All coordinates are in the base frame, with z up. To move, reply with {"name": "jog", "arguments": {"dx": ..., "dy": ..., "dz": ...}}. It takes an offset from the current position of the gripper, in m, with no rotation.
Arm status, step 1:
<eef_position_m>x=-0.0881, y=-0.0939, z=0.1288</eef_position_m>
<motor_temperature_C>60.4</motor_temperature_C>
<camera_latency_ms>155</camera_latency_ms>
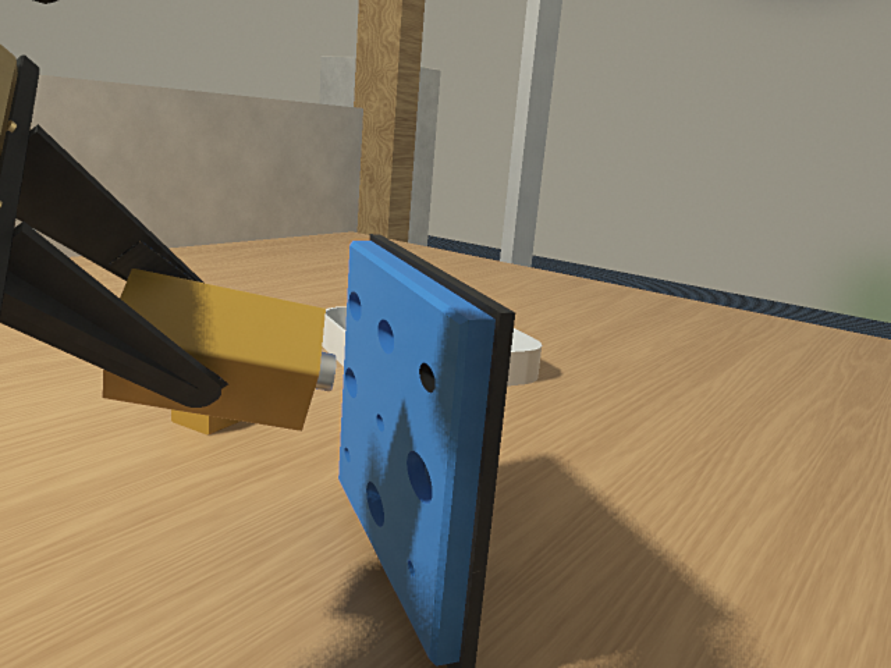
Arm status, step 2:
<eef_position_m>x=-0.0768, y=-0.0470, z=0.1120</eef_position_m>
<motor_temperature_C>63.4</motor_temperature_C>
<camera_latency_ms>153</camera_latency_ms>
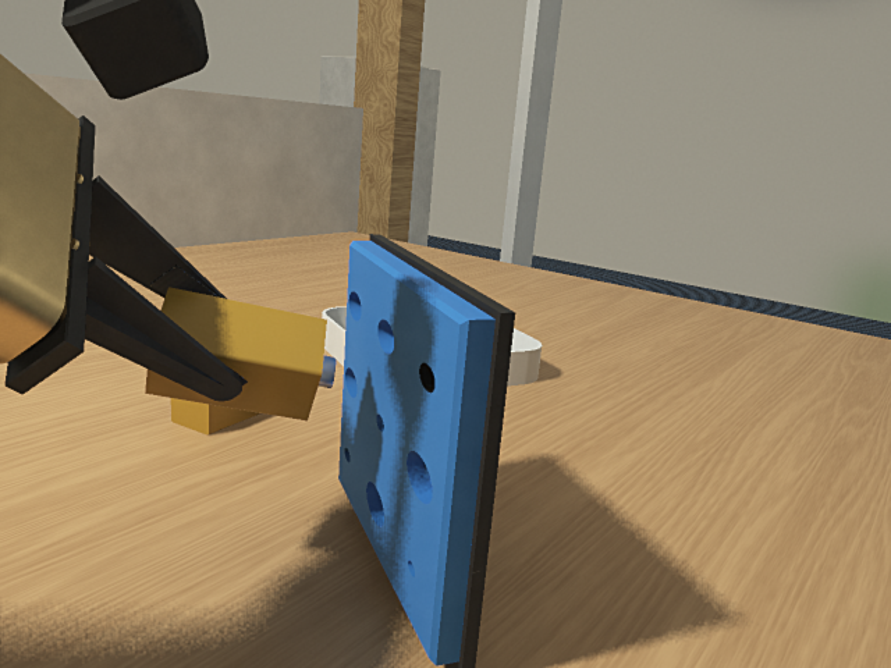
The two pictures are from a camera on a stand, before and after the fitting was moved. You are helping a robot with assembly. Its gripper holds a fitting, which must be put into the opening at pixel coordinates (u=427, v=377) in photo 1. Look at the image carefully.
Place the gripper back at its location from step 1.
{"name": "jog", "arguments": {"dx": -0.0113, "dy": -0.0469, "dz": 0.0168}}
